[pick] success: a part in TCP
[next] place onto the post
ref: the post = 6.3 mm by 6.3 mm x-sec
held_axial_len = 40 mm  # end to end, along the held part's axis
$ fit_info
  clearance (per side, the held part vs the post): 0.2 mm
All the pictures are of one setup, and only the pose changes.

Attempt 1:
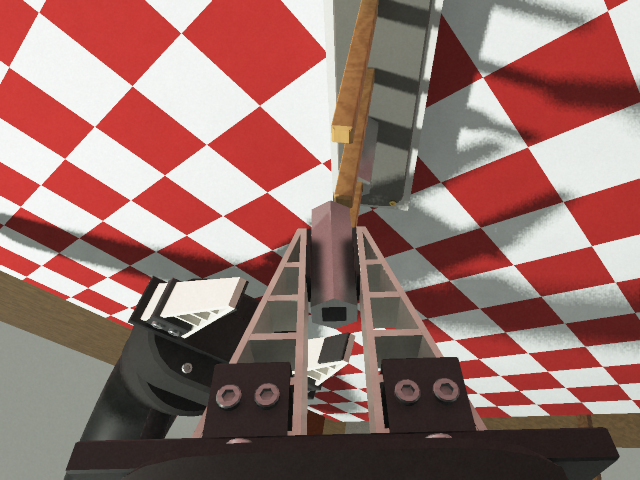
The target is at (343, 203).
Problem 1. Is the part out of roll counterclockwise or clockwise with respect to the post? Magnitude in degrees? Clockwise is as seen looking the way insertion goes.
0.0°
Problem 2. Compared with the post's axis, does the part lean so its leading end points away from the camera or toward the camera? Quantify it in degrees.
away, 10.7°
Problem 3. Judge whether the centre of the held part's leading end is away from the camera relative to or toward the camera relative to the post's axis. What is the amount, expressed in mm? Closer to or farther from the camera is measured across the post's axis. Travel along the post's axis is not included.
away, 1 mm
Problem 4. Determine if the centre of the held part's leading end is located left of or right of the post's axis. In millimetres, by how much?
left, 3 mm
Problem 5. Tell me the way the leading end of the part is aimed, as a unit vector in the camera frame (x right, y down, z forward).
[-0.01, -0.72, 0.70]

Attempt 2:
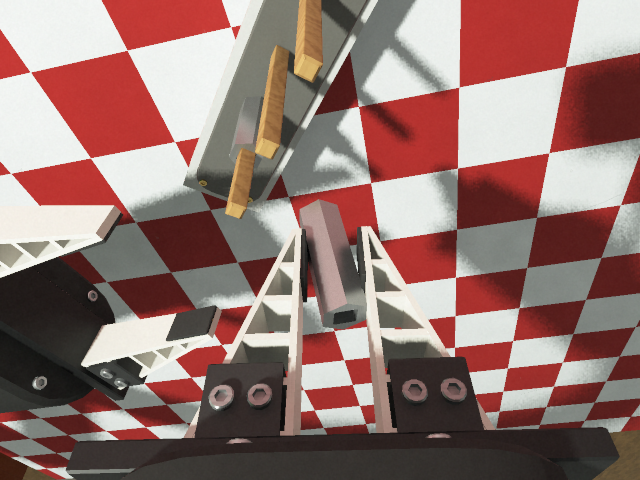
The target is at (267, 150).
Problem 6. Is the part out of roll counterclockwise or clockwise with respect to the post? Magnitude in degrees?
counterclockwise, 26.3°
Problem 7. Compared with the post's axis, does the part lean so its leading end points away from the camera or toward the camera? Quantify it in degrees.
toward, 4.4°
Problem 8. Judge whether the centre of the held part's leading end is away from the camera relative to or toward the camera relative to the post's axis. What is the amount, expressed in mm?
away, 17 mm
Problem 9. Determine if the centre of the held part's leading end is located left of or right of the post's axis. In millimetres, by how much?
right, 18 mm
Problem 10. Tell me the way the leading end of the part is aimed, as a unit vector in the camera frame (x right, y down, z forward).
[-0.20, -0.76, 0.62]

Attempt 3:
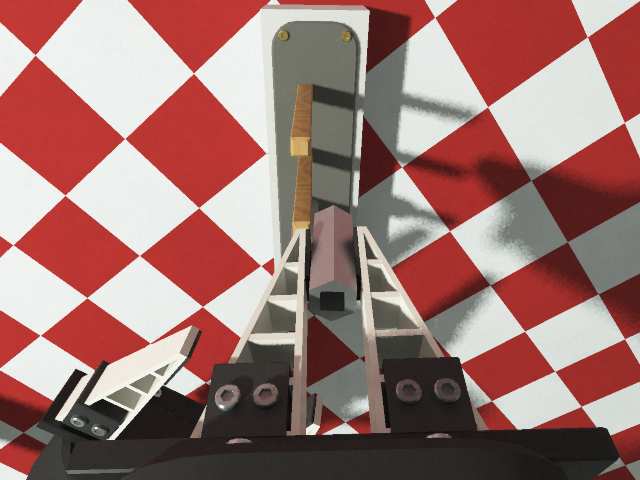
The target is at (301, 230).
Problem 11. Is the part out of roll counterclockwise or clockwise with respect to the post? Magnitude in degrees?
clockwise, 1.6°
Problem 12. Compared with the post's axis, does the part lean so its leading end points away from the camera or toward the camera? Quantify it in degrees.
toward, 1.9°
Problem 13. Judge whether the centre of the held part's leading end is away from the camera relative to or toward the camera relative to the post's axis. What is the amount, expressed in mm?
toward, 3 mm
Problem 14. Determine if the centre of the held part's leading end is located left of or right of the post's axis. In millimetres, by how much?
right, 11 mm
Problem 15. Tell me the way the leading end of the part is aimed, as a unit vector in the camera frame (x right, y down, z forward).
[0.02, -0.55, 0.83]

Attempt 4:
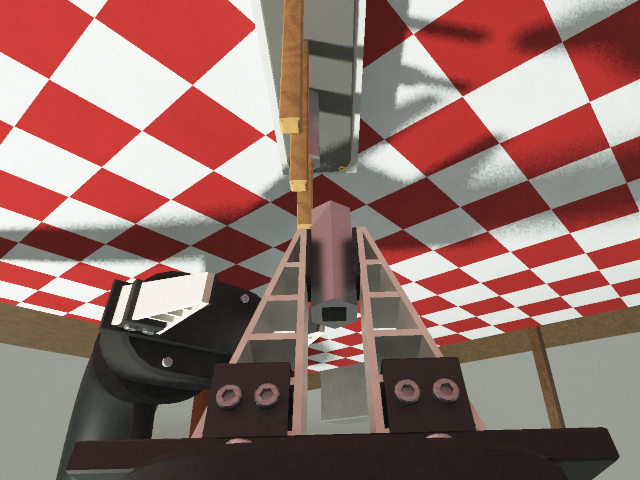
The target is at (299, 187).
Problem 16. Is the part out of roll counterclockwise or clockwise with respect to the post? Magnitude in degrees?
0.0°
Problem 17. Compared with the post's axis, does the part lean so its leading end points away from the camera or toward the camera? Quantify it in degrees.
away, 15.7°
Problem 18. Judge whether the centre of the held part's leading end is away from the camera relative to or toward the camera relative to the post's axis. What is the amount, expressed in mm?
0 mm
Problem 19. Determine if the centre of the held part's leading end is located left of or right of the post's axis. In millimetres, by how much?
right, 11 mm
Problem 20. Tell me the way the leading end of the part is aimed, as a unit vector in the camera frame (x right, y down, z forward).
[-0.01, -0.72, 0.70]

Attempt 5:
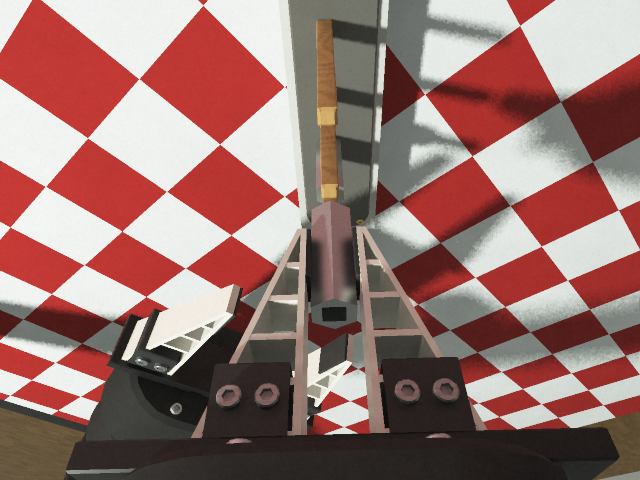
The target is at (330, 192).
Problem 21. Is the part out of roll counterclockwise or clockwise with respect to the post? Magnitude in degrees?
0.0°
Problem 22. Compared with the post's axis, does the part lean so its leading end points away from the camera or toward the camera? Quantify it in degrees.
0.0°
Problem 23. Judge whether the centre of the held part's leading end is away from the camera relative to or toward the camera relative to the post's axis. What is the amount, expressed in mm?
0 mm
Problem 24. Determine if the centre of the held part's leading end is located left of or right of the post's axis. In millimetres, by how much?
0 mm
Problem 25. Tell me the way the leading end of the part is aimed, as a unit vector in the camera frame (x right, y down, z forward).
[-0.01, -0.72, 0.70]

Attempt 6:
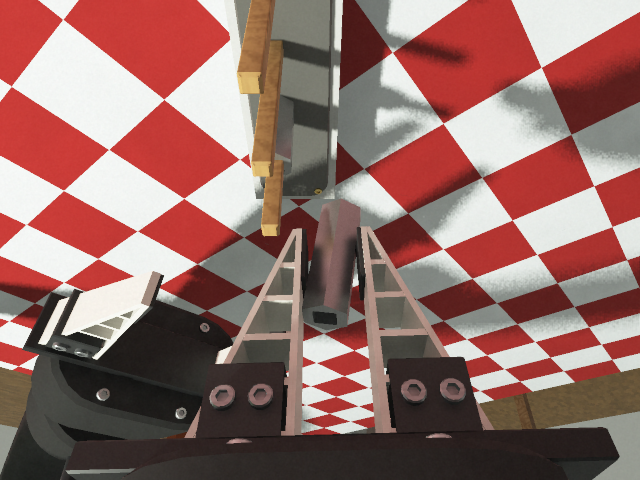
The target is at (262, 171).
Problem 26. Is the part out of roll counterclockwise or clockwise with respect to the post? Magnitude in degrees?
counterclockwise, 3.7°
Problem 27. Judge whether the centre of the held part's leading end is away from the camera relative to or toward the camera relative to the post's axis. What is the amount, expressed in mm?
away, 15 mm
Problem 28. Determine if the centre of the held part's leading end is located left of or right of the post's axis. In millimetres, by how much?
right, 26 mm
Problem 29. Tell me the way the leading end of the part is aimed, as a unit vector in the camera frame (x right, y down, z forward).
[0.14, -0.78, 0.61]

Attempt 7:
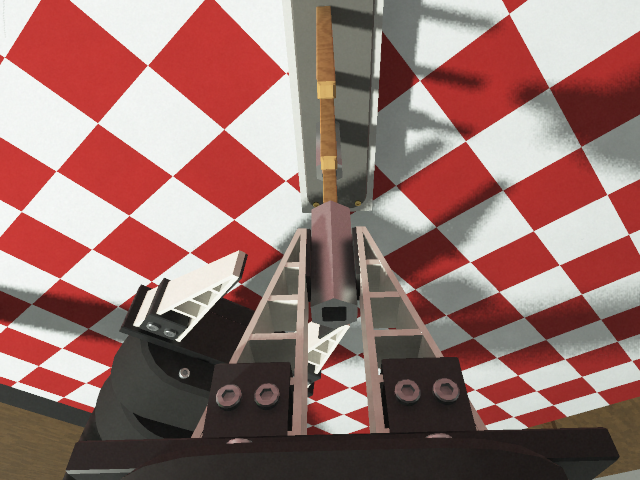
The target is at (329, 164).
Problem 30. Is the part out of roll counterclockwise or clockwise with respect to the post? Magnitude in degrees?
0.0°
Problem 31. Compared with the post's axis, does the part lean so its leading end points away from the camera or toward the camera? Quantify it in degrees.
away, 0.1°
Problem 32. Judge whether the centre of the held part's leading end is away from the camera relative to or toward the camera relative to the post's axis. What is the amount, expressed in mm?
0 mm
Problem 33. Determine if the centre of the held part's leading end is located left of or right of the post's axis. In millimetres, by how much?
0 mm
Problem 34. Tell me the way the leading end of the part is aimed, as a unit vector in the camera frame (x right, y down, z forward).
[-0.01, -0.71, 0.70]
